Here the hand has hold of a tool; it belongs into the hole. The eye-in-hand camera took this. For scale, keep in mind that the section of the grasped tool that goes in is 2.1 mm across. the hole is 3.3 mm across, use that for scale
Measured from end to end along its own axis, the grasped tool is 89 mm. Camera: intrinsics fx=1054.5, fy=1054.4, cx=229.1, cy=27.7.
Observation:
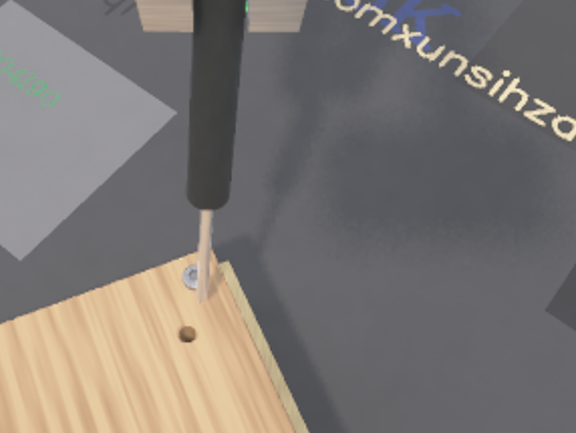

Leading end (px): [201, 303]
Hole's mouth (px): [187, 333]
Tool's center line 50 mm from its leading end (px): [212, 128]
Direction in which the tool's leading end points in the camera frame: [-0.05, 0.70, 0.71]
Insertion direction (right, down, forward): [-0.01, 0.66, 0.75]
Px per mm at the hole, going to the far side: 5.1
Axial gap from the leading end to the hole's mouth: 6.1 mm
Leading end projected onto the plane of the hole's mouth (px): [201, 318]

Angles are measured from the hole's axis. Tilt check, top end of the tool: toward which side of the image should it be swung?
Left

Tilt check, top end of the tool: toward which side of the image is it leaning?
Right

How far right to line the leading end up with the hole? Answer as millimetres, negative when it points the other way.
-2.6

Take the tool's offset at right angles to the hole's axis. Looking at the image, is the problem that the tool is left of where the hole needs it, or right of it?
It's right of it.

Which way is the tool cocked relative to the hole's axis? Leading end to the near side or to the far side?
Near side

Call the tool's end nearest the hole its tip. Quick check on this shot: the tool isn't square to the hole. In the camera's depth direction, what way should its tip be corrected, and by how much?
Away from the camera, 4°
